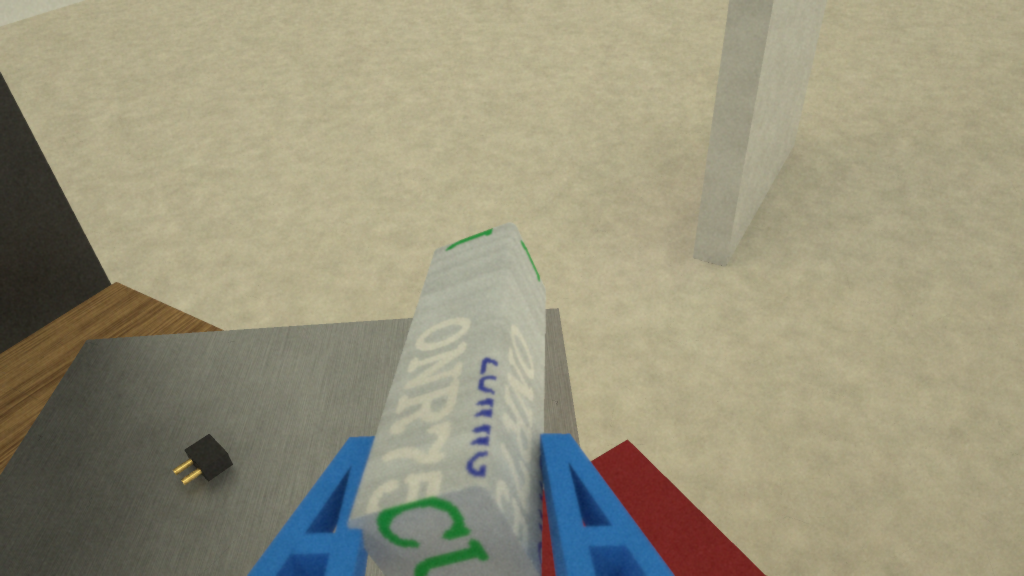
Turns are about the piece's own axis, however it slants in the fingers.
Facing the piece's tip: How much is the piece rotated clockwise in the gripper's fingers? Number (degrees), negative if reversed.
25

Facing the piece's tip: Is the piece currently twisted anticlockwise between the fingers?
No
